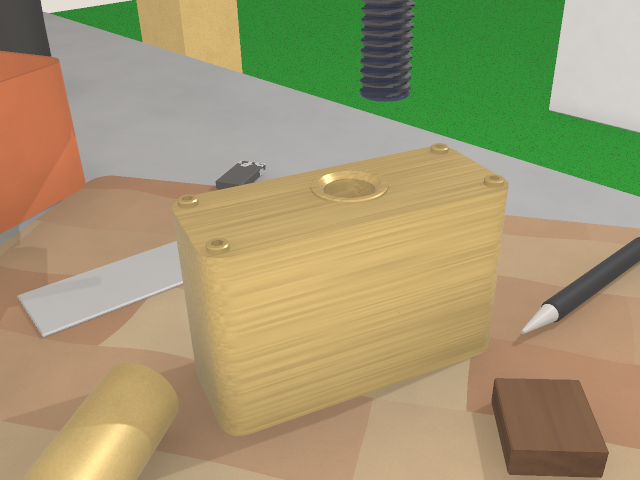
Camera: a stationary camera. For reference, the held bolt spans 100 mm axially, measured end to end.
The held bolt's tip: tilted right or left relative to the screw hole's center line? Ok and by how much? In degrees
1° left

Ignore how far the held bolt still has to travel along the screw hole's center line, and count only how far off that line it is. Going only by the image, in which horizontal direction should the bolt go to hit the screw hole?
Leftward

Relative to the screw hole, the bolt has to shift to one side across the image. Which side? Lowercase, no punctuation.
left

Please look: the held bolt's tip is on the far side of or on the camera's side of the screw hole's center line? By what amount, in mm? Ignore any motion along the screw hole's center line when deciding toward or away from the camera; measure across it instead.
4 mm to the far side

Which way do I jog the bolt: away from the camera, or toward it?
toward
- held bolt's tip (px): [384, 95]
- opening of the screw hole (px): [349, 183]
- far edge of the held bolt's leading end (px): [384, 88]
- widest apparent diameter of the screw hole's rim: 52 px
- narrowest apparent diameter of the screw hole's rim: 22 px
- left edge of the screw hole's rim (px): [323, 183]
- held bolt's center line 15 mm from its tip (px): [386, 45]
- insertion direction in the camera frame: [0.02, 0.87, 0.49]
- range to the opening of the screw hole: 21.6 cm
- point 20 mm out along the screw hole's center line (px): [349, 124]
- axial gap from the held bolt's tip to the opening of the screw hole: 28 mm
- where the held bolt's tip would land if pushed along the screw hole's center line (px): [382, 178]
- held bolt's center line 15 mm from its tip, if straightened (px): [386, 45]
